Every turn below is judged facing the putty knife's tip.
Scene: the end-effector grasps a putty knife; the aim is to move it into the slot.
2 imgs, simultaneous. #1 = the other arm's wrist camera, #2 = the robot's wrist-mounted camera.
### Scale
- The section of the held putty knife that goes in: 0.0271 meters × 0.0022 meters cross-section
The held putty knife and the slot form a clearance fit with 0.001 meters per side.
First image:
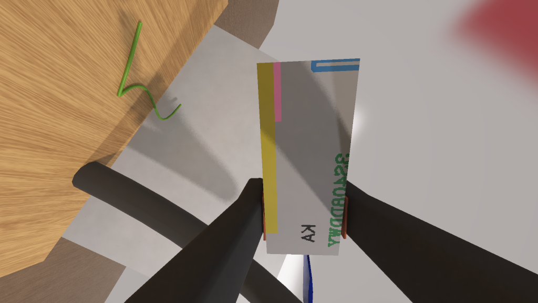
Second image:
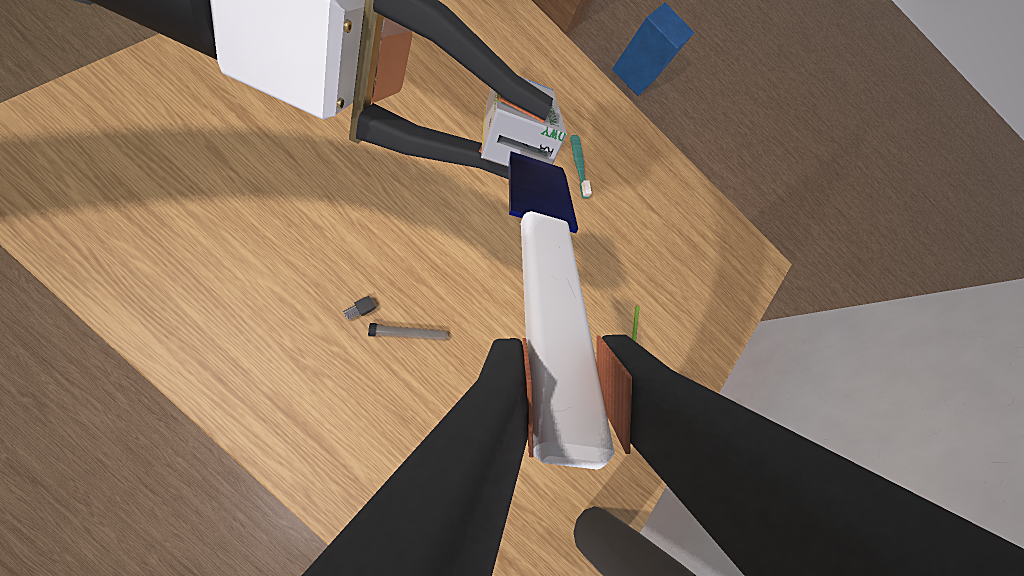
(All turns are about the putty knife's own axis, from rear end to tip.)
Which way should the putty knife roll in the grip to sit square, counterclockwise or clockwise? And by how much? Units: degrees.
clockwise, 20 degrees
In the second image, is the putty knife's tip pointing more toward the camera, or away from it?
away
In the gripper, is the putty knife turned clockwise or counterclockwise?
counterclockwise
